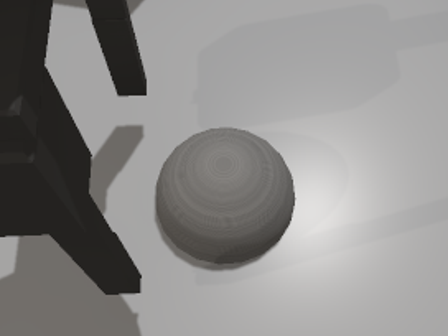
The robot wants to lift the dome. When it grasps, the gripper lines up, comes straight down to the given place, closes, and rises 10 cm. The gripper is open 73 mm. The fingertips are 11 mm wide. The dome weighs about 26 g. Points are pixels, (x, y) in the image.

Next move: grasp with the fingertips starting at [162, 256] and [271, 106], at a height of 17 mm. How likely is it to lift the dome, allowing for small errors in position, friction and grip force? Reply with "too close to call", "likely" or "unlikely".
too close to call
